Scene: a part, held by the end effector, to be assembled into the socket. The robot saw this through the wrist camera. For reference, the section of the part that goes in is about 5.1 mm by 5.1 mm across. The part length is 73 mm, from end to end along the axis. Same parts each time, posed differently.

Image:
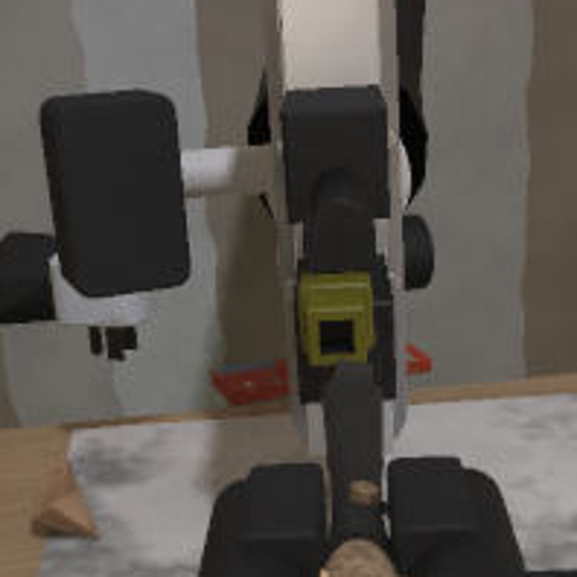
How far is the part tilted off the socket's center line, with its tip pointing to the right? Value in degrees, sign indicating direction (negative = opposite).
0
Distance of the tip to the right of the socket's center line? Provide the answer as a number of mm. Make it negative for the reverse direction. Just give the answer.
2.0
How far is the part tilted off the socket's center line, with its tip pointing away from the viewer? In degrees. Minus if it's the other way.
0
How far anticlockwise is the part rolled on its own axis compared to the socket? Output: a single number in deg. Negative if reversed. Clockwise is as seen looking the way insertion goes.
-15
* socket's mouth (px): (336,337)

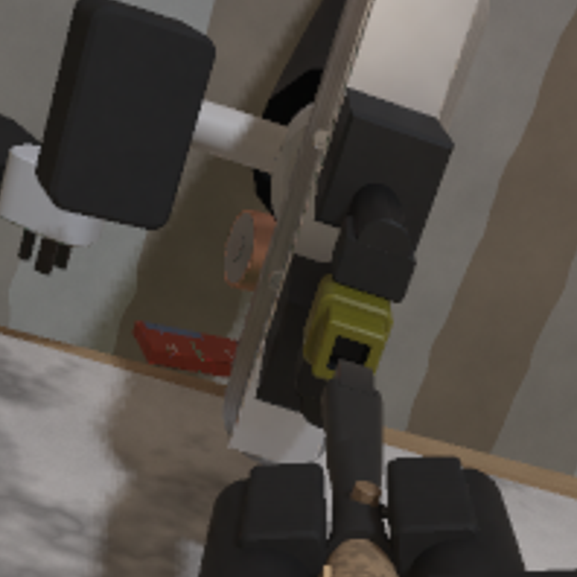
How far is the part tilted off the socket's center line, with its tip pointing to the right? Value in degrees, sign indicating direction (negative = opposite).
0
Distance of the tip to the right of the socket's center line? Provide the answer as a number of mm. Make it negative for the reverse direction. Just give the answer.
0.1
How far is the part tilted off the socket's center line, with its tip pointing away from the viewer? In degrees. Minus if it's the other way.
0
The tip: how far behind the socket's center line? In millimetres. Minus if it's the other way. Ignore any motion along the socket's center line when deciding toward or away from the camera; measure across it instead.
-0.2
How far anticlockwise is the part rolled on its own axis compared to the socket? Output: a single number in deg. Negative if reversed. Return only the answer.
0
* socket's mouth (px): (348,357)

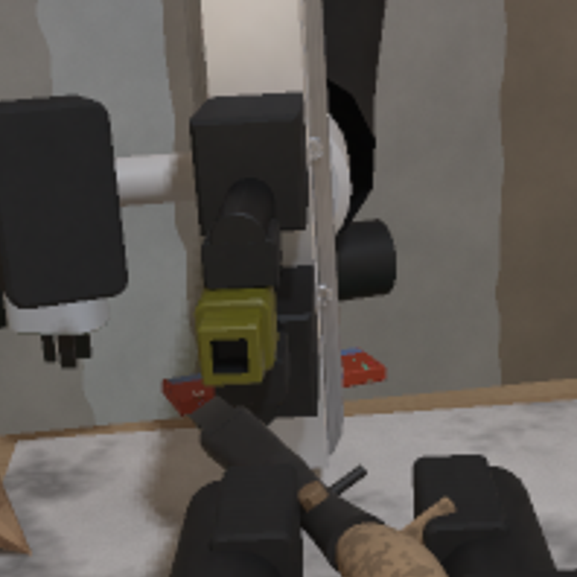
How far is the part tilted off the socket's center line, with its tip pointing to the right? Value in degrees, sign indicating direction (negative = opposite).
-18
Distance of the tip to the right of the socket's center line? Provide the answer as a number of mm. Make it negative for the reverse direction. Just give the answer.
-0.4
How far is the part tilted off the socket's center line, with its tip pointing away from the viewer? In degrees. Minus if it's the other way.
12
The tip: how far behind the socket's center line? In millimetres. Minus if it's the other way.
4.8
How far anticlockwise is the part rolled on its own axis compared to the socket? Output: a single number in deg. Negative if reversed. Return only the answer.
27
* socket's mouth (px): (229,356)

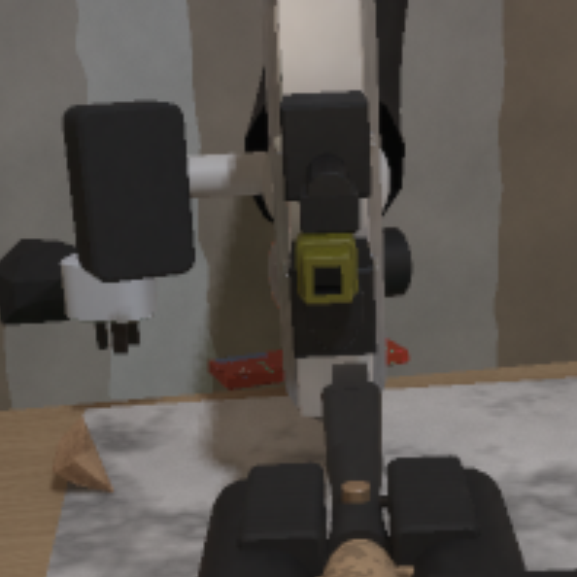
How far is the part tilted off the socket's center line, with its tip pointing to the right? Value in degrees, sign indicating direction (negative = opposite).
1
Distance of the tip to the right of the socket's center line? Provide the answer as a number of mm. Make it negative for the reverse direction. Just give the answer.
2.5
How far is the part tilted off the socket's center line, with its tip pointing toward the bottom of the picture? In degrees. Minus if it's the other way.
-2
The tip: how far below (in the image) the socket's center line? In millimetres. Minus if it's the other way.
0.6
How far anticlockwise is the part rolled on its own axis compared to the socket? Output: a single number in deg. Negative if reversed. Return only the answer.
1
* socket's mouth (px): (327,280)

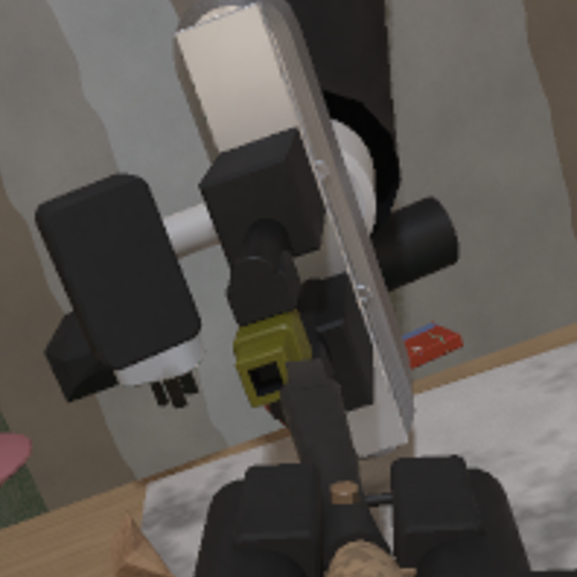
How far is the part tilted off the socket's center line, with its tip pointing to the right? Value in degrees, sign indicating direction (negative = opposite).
-8
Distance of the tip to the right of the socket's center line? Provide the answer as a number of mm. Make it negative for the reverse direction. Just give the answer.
5.9
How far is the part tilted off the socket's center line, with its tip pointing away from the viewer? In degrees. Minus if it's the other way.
2
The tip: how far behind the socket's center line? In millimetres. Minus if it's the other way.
-17.6
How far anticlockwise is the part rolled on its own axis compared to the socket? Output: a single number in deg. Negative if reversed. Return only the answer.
-16
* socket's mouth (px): (266,379)

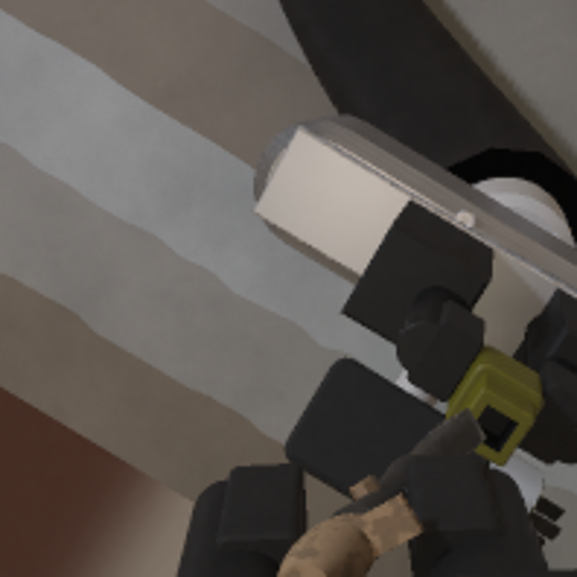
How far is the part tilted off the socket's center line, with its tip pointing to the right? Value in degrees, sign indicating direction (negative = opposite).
10
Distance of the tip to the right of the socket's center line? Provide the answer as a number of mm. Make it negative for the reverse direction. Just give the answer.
-4.4
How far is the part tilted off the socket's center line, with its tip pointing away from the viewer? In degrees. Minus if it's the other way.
5
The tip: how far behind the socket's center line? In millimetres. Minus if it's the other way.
-1.9
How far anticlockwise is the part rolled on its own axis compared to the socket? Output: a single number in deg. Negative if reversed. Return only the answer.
-26
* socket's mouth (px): (493,428)

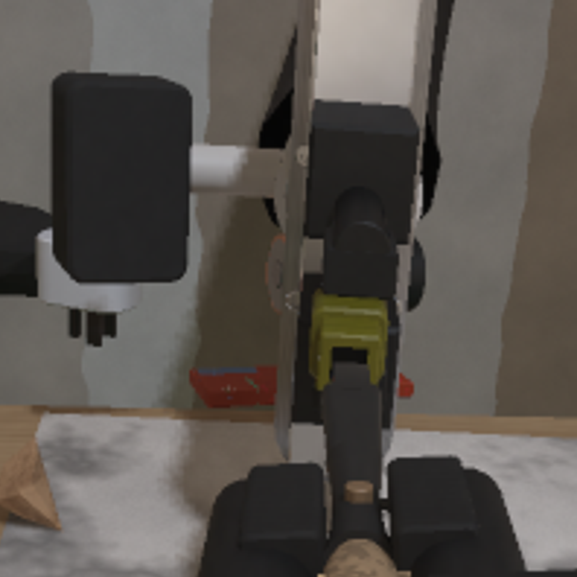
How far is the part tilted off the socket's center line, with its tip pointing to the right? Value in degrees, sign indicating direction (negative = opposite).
0
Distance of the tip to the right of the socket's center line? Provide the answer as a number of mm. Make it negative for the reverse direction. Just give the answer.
0.2
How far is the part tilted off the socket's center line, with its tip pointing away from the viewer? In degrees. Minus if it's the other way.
0
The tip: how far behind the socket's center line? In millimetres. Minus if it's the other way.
-1.5
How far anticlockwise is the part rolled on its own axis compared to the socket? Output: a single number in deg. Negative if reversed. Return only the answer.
2
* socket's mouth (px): (348,364)

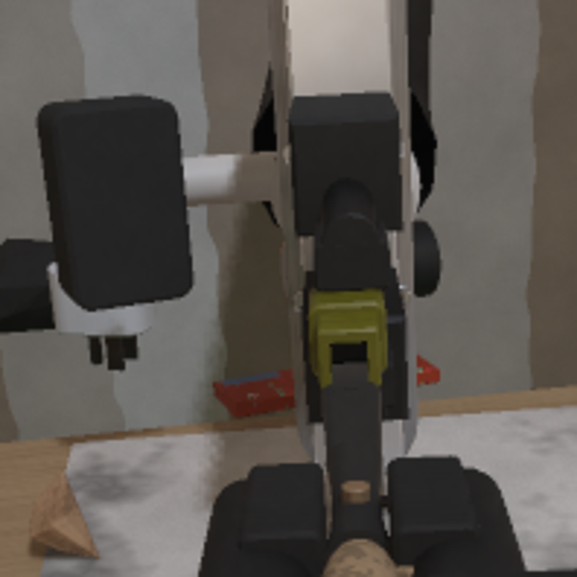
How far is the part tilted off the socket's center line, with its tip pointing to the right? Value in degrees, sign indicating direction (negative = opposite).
0
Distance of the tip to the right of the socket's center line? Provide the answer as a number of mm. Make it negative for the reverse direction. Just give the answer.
0.0
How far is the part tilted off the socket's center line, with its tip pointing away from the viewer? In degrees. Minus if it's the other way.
0
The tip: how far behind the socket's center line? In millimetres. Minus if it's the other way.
0.0
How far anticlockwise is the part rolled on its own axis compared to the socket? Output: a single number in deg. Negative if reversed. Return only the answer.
0
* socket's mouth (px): (349,360)
